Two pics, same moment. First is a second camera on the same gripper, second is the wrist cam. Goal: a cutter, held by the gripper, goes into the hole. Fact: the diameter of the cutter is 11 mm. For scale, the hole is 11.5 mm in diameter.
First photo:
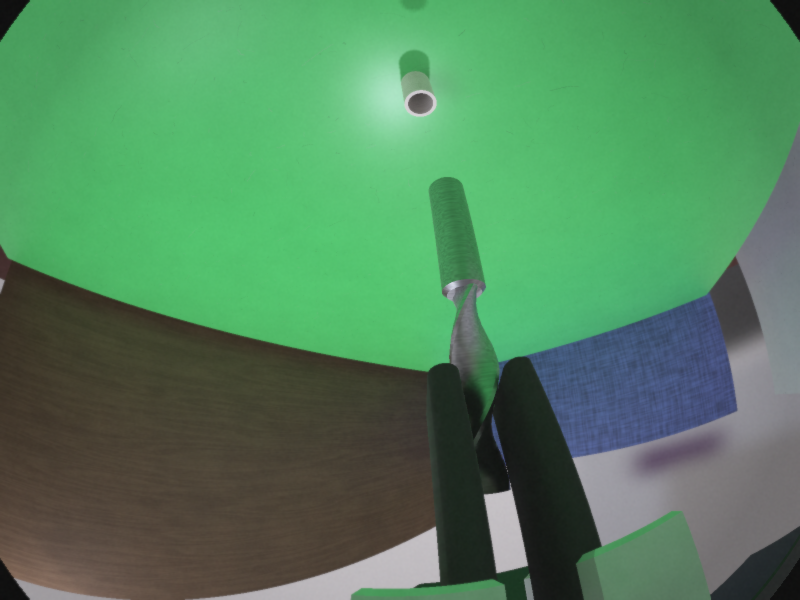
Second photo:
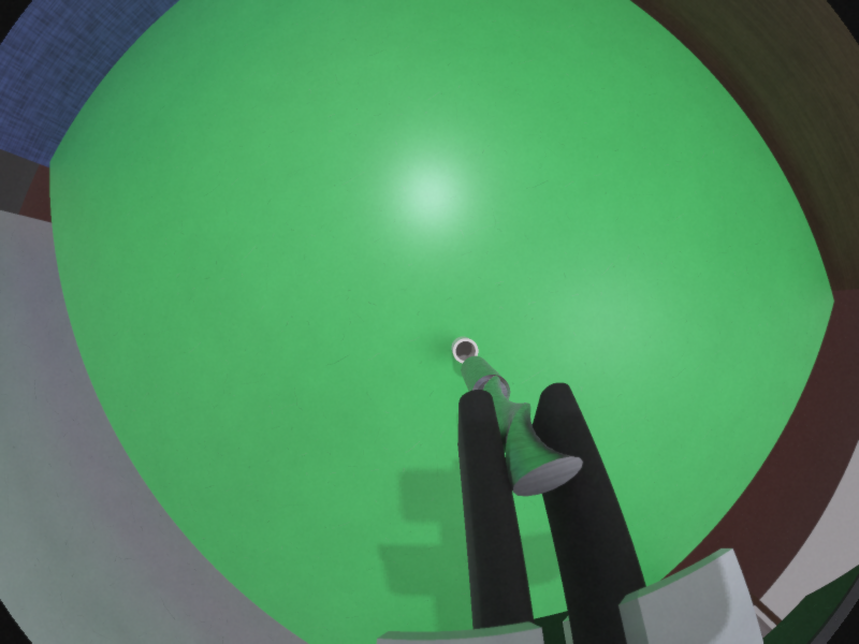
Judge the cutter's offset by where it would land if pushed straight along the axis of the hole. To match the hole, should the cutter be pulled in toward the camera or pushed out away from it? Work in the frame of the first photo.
Pushed out
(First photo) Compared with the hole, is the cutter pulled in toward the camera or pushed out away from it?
Pulled in
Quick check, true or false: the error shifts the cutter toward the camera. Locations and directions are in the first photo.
True
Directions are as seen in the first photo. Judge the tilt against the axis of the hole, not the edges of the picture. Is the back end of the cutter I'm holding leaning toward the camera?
Yes.
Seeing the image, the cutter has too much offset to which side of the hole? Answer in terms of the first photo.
The right
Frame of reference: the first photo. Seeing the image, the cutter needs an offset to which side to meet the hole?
The left
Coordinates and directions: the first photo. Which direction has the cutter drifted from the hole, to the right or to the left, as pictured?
It has drifted to the right.
